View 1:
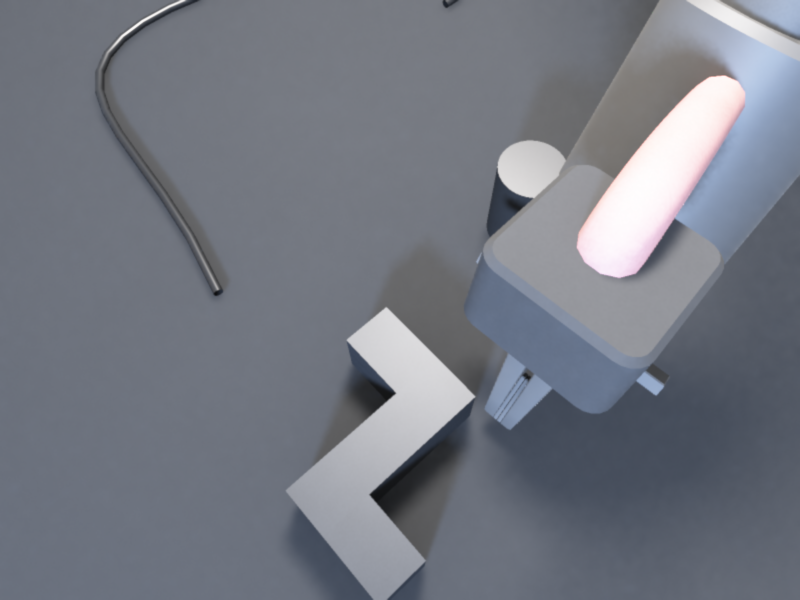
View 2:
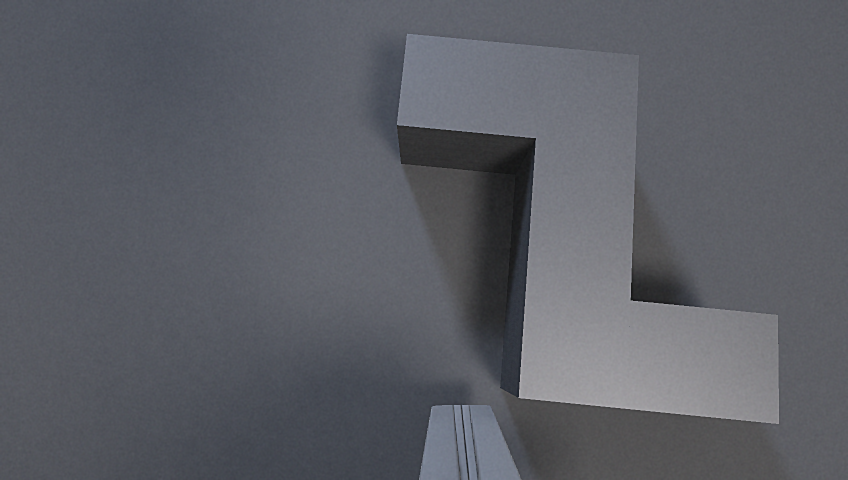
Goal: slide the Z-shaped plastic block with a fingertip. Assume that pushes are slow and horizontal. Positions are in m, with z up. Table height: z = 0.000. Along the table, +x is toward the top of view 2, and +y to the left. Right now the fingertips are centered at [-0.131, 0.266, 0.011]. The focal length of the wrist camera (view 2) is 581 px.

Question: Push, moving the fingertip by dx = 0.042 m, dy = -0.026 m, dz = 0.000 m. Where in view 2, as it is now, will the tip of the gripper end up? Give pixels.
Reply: [558, 246]

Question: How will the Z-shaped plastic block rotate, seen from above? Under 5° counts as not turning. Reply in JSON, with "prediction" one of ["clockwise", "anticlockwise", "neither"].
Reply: {"prediction": "anticlockwise"}
